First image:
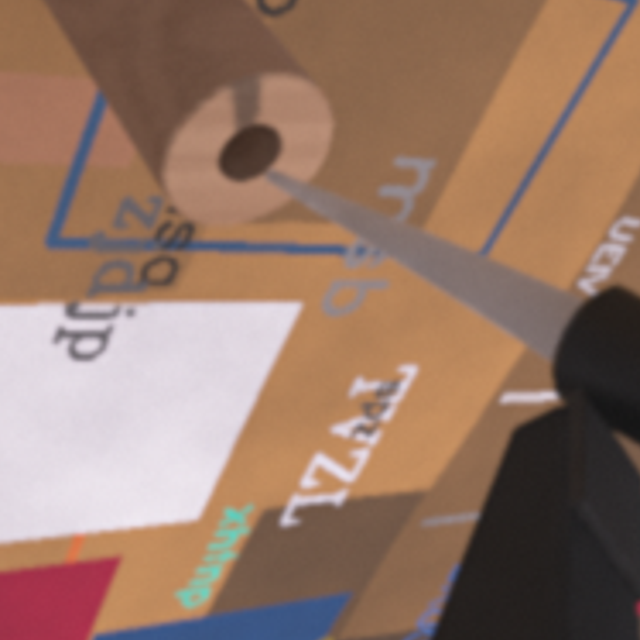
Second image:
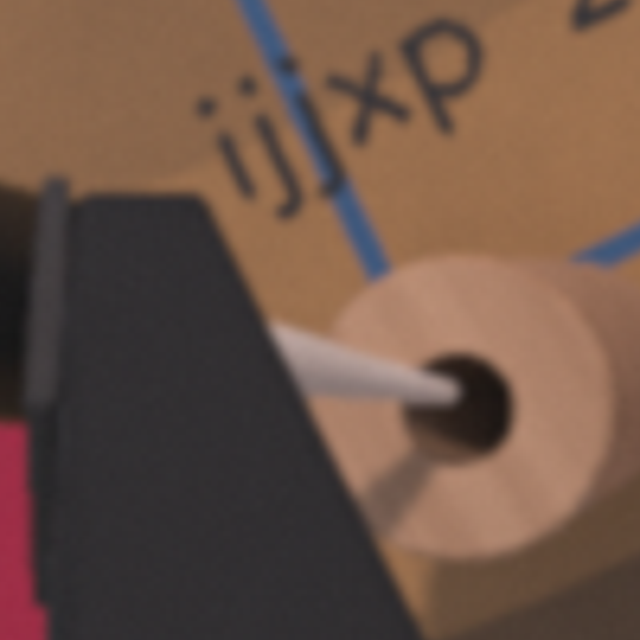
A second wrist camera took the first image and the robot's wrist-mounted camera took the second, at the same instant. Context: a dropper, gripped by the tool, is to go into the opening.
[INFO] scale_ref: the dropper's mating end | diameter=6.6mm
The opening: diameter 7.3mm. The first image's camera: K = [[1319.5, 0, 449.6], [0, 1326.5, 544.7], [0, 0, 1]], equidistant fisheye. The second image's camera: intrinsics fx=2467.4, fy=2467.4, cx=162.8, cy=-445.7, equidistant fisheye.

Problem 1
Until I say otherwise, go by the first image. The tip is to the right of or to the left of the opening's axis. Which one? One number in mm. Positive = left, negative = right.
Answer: 0

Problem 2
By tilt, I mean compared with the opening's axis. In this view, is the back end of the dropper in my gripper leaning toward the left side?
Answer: No

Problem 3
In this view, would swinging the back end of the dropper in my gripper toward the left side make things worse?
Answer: No

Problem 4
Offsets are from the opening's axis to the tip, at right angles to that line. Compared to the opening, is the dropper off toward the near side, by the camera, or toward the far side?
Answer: Toward the far side, 1 mm.

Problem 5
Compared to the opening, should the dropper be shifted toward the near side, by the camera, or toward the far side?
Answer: Toward the near side, 1 mm.
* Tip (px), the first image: (269, 175)
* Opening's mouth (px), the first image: (250, 153)
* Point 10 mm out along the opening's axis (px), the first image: (292, 211)
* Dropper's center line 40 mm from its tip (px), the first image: (594, 345)
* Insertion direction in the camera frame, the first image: [-0.50, -0.74, 0.44]
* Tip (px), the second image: (448, 392)
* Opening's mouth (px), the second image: (458, 409)
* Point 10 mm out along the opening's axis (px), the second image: (426, 418)
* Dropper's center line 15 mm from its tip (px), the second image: (311, 367)
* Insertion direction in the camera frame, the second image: [0.30, 0.28, 0.91]
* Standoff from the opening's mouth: 3 mm
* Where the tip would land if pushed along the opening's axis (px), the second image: (457, 390)
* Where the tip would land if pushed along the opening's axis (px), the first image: (257, 157)
